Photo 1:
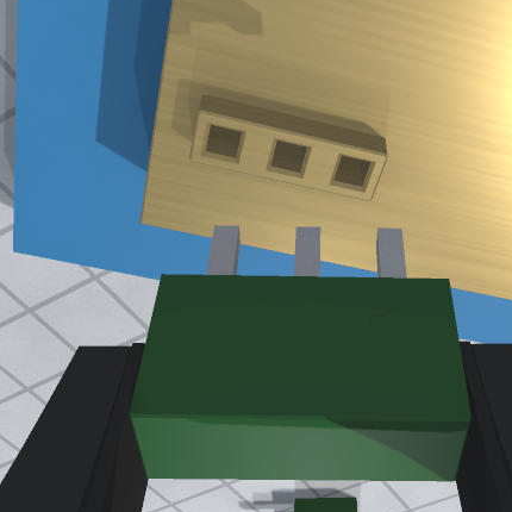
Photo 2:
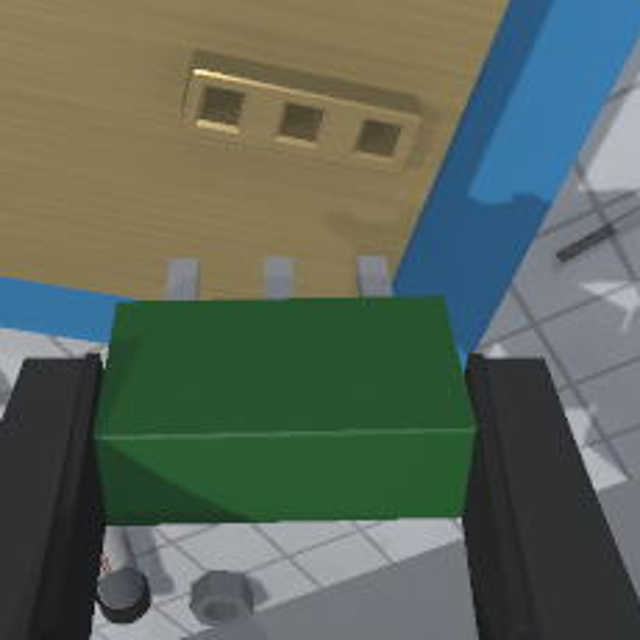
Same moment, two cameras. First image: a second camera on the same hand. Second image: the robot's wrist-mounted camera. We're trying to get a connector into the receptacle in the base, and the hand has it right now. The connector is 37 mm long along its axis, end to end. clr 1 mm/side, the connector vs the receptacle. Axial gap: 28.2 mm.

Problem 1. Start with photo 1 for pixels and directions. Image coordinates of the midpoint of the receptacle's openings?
[288, 158]

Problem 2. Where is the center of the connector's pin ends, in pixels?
[308, 236]

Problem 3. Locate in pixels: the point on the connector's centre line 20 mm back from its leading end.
[305, 338]

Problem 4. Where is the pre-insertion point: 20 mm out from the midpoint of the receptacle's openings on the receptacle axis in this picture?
[284, 223]

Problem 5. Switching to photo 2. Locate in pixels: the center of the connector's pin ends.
[277, 268]

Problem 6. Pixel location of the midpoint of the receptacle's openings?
[301, 125]

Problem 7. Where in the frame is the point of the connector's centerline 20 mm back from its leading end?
[281, 370]

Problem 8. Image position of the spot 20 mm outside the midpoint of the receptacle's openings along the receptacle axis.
[306, 206]

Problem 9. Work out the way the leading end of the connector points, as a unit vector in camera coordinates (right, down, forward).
[-0.03, -0.60, 0.80]

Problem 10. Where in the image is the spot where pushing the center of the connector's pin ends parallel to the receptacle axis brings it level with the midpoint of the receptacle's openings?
[274, 148]

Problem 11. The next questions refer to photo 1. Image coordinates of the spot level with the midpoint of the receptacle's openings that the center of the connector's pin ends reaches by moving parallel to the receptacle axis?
[310, 140]

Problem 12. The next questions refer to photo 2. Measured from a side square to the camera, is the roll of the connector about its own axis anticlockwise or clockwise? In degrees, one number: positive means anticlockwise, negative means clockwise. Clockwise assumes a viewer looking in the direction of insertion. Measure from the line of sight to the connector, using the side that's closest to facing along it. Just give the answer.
-1

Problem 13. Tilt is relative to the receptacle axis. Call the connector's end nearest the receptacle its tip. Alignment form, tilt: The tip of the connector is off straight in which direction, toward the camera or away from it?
The tip is off straight by 5° away from the camera.

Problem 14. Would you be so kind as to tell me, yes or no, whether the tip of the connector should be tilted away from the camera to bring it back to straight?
No

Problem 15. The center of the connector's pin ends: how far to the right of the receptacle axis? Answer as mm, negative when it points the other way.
-4.1

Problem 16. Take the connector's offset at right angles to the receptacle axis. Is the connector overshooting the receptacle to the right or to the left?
left

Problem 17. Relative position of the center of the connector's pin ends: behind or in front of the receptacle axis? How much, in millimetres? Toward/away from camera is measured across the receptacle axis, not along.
3.7 mm behind

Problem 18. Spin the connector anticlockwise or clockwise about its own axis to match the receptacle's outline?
clockwise

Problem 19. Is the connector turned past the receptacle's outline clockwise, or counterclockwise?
counterclockwise

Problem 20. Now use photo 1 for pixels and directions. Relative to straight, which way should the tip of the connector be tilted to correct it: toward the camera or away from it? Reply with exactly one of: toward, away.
away
